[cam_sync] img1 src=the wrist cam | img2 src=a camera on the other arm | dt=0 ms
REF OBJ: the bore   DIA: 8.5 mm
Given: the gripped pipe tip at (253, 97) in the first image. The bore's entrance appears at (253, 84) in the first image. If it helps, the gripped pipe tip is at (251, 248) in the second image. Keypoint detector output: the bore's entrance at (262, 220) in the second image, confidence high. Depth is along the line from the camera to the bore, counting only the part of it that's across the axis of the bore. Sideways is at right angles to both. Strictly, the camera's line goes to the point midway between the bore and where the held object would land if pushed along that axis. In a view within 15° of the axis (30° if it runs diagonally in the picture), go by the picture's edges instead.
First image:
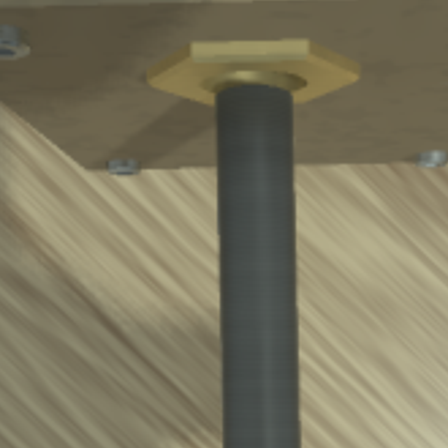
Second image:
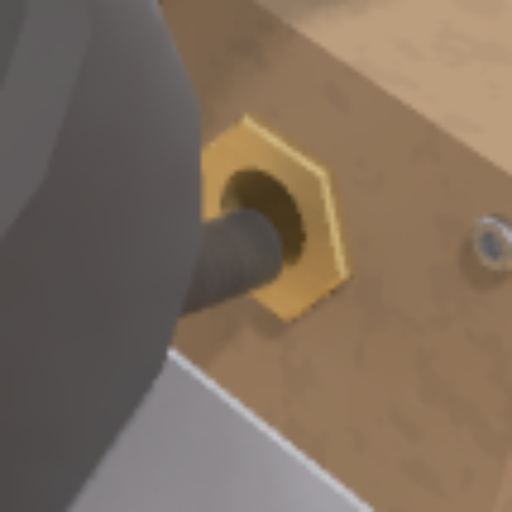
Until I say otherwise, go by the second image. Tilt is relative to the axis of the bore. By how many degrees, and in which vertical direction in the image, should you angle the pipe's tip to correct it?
4° up
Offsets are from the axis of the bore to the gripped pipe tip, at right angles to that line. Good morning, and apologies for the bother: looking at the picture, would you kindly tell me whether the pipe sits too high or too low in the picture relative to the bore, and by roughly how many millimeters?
Too low, by 1.5 mm
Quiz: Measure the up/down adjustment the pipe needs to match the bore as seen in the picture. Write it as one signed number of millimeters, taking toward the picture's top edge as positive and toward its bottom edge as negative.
+1.5 mm
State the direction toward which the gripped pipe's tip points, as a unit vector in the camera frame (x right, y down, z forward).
[0.76, -0.14, 0.64]
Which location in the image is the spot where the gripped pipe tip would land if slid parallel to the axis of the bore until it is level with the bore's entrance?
(255, 246)
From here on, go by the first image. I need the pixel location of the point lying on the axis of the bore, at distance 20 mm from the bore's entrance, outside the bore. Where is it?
(260, 340)
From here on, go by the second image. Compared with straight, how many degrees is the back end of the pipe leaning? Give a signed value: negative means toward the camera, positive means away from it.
-4°
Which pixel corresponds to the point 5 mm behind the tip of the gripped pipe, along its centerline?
(208, 263)
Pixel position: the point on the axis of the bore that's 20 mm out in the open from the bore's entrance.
(82, 304)
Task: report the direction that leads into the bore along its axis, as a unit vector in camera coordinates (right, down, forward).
[0.77, -0.23, 0.60]
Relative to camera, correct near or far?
Near
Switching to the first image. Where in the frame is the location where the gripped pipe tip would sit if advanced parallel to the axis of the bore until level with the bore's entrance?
(253, 92)
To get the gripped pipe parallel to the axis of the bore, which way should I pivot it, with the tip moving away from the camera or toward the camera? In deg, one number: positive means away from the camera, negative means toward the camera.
-6
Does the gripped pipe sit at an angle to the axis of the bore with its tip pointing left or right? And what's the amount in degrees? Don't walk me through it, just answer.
0°
